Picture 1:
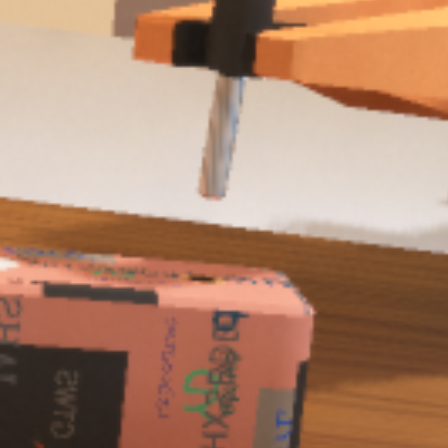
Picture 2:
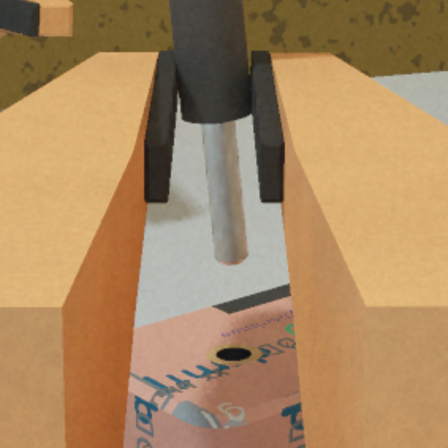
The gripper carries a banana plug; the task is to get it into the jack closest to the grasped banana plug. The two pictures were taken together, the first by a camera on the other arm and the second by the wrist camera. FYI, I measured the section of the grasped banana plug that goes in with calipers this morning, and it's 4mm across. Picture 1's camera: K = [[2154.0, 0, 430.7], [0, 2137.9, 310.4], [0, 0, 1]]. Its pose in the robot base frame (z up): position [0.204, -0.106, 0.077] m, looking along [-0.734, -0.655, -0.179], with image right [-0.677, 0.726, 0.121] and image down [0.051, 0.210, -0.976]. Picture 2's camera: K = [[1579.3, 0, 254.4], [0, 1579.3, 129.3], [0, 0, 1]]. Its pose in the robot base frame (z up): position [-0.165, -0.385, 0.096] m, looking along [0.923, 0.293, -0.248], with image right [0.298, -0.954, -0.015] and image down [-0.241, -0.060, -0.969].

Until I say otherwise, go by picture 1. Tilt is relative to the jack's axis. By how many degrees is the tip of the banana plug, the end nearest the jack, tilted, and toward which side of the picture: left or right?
4° to the left
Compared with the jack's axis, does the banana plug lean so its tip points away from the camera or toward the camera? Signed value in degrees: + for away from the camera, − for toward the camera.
2
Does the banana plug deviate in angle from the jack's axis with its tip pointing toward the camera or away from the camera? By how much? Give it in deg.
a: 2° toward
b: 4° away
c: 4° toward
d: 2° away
d
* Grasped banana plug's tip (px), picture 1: (210, 197)
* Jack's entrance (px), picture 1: (202, 279)
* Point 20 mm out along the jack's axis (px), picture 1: (217, 139)
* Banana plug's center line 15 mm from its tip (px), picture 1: (229, 92)
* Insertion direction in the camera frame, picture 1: [-0.12, 0.98, 0.18]
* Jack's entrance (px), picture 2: (233, 354)
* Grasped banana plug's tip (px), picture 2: (232, 261)
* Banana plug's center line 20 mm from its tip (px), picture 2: (215, 97)
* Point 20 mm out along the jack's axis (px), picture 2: (230, 195)
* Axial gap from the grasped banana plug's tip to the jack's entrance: 11.8 mm
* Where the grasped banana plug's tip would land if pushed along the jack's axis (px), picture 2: (234, 354)
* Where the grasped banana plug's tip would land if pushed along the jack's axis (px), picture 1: (201, 279)
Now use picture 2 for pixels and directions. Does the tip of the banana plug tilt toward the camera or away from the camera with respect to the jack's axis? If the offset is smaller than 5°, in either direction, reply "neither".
neither
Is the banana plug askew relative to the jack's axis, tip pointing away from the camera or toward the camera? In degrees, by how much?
0°
